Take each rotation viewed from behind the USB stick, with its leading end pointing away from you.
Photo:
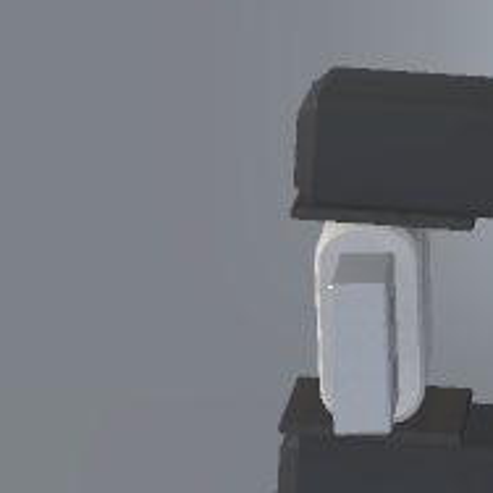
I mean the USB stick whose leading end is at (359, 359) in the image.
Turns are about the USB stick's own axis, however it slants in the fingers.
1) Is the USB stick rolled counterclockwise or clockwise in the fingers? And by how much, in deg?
clockwise, 5°
